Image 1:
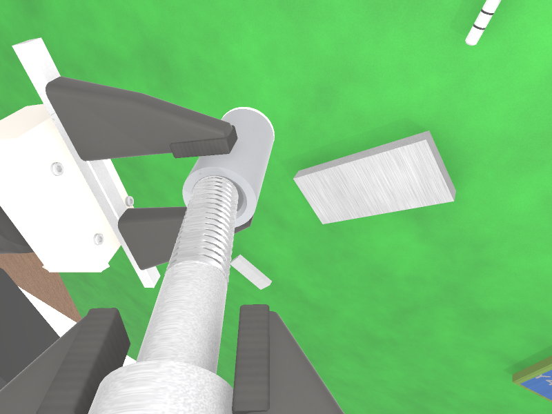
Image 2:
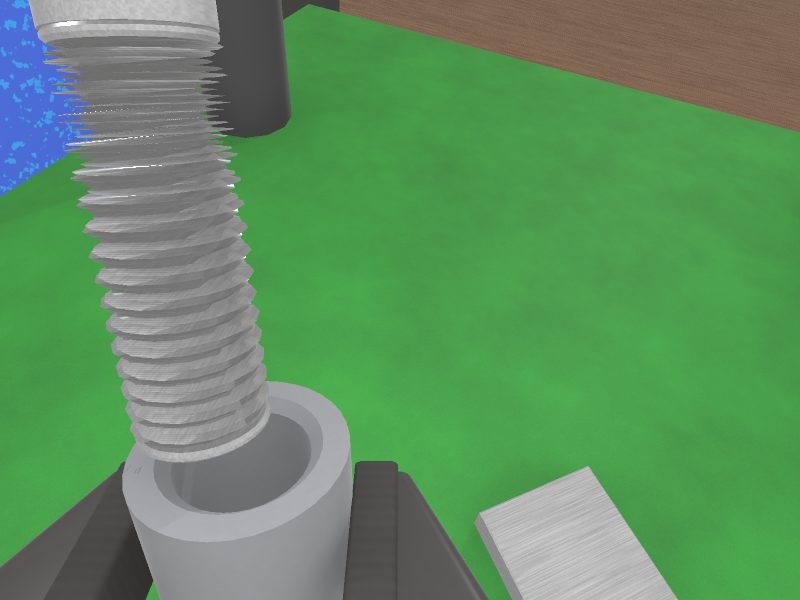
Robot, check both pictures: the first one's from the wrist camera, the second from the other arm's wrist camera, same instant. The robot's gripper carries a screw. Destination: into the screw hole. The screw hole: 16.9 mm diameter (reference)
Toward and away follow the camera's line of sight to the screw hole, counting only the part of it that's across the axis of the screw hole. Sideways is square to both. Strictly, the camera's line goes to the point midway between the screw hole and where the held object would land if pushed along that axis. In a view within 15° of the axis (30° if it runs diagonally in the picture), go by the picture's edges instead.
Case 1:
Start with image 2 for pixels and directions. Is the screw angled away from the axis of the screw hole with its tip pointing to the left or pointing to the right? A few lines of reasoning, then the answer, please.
Tip at x=206, y=424
30 mm back along its center line: x=159, y=172
If it were straight, that would be at x=151, y=181
The difference has a component of 8.8 px to the right
At about 11.03 px/mm, that's 8.8 / 11.03 = 0.8 mm
Its rear end leans asin(0.8 / 30) = 2° that way, so its tip points to the left
So: Left
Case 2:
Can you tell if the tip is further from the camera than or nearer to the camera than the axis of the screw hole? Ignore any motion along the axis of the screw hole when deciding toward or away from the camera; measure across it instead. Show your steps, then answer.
Image 2: tip at x=206, y=424, screw hole at x=241, y=447
Image 1: tip at x=215, y=194, screw hole at x=219, y=199
Let g be the gap along the axis, d the offset away from image 2's camera, and s the offset to the right in image 2
s ≈ -3.4 mm
In image 2 it looks 3.6 mm out along the axis: 0.75 g + 0.67 d + 0.02 s = 3.6
In image 1 it looks -1.0 mm out along the axis: 0.62 g - 0.65 d + 0.43 s = -1.0
Solving: g = 3.0 mm, d = 2.1 mm
So: Further
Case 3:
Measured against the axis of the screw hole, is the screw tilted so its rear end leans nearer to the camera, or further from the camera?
Further
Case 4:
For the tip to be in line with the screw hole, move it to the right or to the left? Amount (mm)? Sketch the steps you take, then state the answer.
Tip at x=206, y=424, screw hole at x=241, y=447
Gap along the axis ≈ 3.0 mm
Pushed straight in, it lands at x=210, y=443
Its miss has a component of 29.7 px to the left
Scale that way ≈ 8.67 px/mm
Offset = 29.7 / 8.67 = 3.4 mm
So: Right, 3.4 mm
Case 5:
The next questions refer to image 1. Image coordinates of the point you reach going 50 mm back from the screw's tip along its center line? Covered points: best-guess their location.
x=190, y=308
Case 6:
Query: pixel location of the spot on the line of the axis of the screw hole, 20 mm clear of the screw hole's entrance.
x=204, y=236
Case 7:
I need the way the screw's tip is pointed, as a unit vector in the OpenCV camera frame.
[-0.02, -0.55, 0.84]
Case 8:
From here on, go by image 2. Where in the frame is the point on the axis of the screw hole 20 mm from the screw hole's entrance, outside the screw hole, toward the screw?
x=214, y=305
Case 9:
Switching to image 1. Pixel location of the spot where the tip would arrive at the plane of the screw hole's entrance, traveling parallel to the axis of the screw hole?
x=218, y=189
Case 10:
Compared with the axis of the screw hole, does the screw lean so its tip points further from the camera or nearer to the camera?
Further
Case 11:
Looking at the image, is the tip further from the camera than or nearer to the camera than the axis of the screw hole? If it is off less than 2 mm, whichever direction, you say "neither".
Nearer
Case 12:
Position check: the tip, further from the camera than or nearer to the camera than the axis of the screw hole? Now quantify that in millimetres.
Nearer, 3.7 mm
